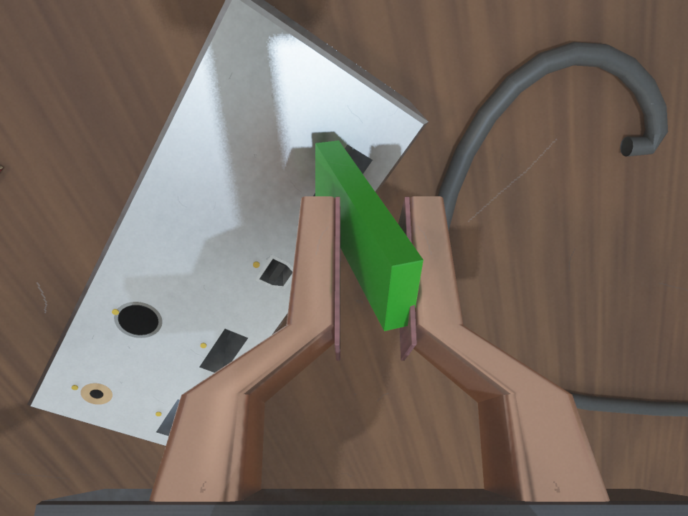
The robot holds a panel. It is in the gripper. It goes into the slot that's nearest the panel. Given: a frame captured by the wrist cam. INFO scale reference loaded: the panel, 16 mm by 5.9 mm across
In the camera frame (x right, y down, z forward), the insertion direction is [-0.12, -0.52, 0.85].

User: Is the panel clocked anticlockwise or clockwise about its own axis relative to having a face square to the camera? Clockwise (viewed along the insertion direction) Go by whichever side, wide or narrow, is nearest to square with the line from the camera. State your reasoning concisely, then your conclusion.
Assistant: Across its leading end, its midline runs from (315, 172) to (337, 169)
Square to the camera, that would run from (316, 177) to (336, 164)
So it's rolled about 28° clockwise
Answer: Clockwise
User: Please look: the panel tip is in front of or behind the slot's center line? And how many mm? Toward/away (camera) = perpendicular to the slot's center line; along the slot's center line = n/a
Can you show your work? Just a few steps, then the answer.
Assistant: Leading end at (326, 171), slot at (341, 180)
Gap along the axis ≈ 7.8 mm
Pushed straight in, it lands at (323, 159)
Its miss has a component of 24.0 px toward the viewer
Scale that way ≈ 3.53 px/mm
Offset = 24.0 / 3.53 = 6.8 mm
Answer: In front, 6.8 mm
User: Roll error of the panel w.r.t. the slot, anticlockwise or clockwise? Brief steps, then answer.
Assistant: Across its leading end, its midline runs from (315, 172) to (337, 169)
Matched to the slot, that would run from (317, 166) to (335, 175)
So it's rolled about 33° anticlockwise
Answer: Anticlockwise
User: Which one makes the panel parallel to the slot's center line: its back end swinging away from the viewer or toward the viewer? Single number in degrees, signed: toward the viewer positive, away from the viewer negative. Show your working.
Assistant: Leading end at (326, 171)
30 mm back along its center line: (368, 240)
If it were straight, that would be at (340, 227)
The difference has a component of 22.2 px away from the viewer
At about 4.29 px/mm, that's 22.2 / 4.29 = 5.2 mm
Its back end leans asin(5.2 / 30) = 10° that way, so its leading end points toward the viewer
Answer: 10
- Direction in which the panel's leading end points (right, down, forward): [-0.31, -0.60, 0.73]
